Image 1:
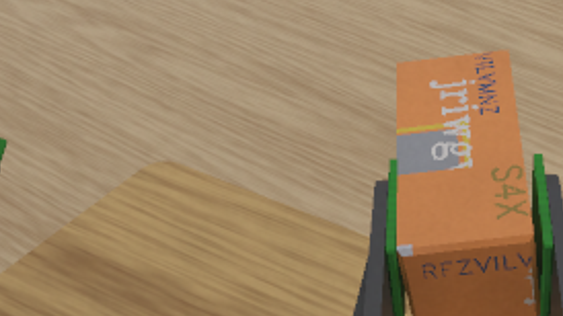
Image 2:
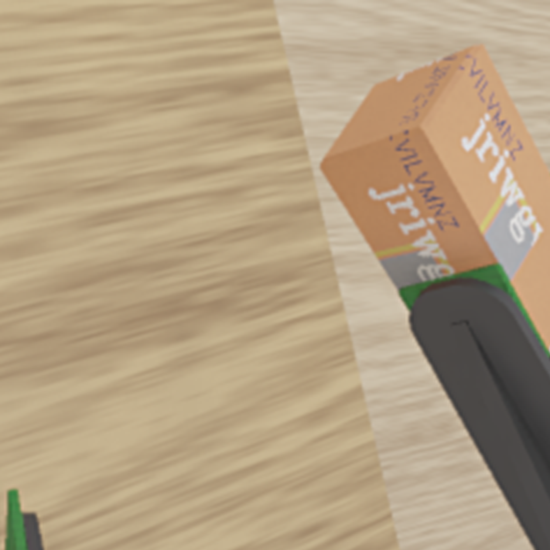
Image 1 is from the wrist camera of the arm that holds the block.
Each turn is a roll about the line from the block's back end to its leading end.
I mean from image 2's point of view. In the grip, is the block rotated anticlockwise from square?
no

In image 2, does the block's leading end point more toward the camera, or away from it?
toward
